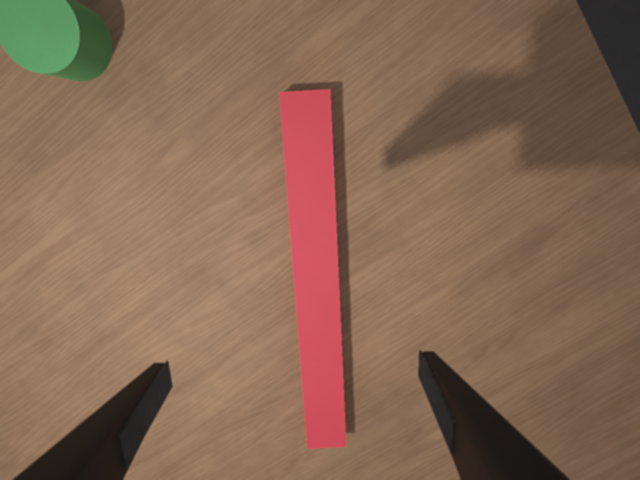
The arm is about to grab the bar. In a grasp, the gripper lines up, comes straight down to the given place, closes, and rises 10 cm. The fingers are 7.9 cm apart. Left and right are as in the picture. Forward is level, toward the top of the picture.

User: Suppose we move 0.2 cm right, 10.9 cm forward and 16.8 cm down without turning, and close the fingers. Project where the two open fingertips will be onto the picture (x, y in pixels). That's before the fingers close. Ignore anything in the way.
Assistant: (247, 76) and (367, 71)

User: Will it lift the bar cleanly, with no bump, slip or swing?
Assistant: No.
